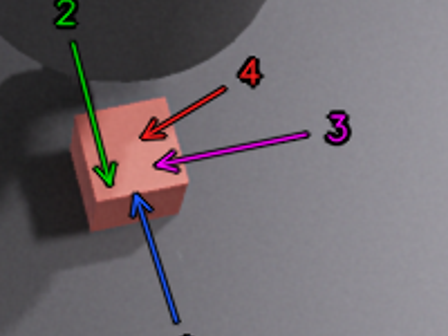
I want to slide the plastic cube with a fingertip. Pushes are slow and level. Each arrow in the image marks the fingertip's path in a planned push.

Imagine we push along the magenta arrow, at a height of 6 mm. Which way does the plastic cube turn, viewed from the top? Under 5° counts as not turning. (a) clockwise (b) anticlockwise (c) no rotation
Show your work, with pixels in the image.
The push goes from (306, 134) to (157, 165).
In the image, it goes mostly left.
The center of mass is at (127, 165). Projected to the push's height, it's at (126, 173).
The push's line passes through the center of mass.
Pushing left, through the center of mass, slides it with almost no turn.
Answer: c
